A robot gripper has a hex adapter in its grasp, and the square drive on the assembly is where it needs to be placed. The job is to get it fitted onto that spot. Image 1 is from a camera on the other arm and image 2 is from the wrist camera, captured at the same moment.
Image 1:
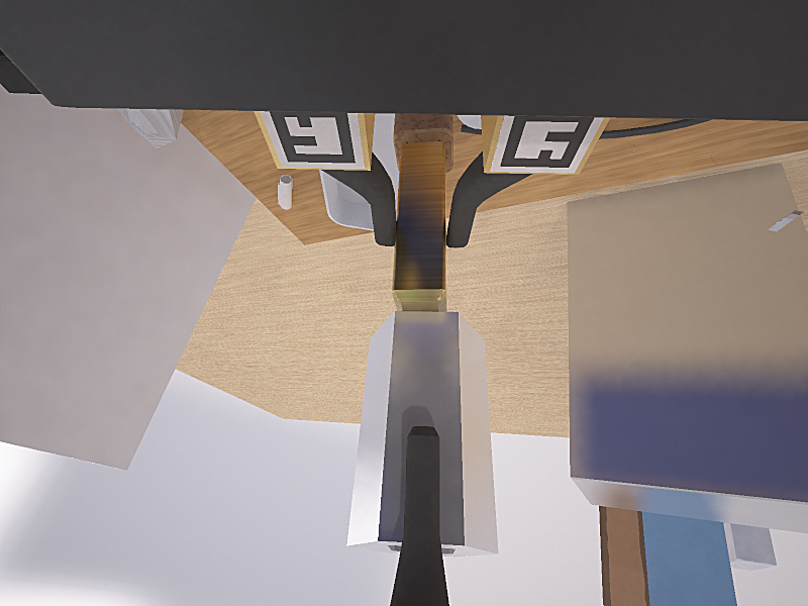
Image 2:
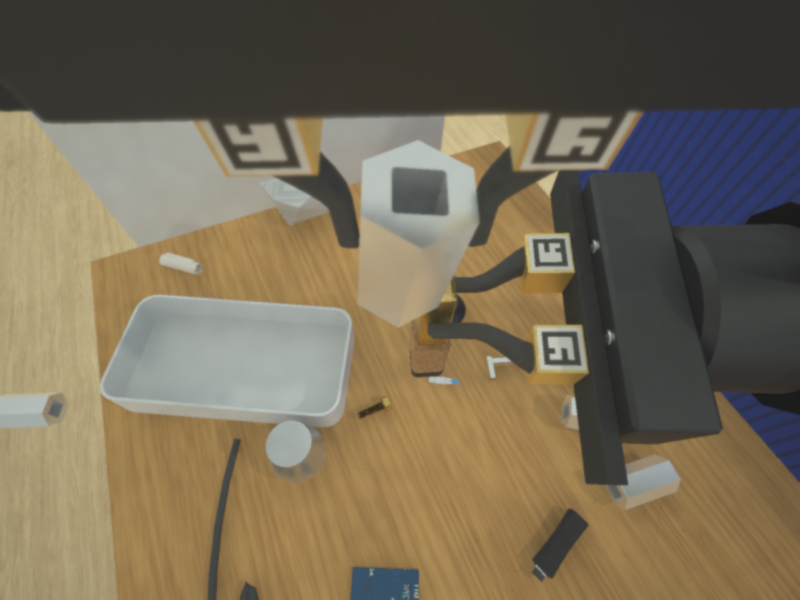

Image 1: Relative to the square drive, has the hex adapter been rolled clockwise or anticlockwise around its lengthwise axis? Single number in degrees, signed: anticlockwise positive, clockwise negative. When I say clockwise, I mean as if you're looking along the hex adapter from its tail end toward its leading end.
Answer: -3

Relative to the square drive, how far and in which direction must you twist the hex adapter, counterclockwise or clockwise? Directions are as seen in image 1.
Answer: Twist it 3° counterclockwise.

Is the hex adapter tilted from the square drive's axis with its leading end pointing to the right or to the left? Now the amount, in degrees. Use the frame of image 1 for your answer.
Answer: 0°

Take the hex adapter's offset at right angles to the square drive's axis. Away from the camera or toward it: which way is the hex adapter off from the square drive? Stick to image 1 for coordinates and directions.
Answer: away

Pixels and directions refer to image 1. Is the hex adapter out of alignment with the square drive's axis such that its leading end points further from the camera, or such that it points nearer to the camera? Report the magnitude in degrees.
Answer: Further, 7°

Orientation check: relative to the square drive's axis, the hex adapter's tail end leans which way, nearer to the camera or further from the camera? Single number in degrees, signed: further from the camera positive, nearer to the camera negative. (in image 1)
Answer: -7

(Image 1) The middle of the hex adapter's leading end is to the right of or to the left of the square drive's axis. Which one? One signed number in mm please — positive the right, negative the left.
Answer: 1.8
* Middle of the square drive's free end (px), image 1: [420, 309]
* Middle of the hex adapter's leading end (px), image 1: [426, 338]
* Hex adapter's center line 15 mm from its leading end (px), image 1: [425, 390]
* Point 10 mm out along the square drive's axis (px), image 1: [419, 347]
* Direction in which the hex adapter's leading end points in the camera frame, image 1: [0.05, -0.82, 0.57]
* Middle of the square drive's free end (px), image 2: [437, 282]
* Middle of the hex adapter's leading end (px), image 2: [397, 285]
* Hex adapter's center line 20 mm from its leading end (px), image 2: [404, 255]
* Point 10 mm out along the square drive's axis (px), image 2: [439, 269]
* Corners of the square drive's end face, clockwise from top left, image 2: [421, 270], [451, 268], [454, 295], [423, 297]
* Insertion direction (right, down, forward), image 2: [0.02, 0.40, 0.92]
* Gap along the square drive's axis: 1.8 mm
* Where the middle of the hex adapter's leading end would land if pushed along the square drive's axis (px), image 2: [398, 287]
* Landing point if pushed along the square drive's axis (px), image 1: [426, 331]
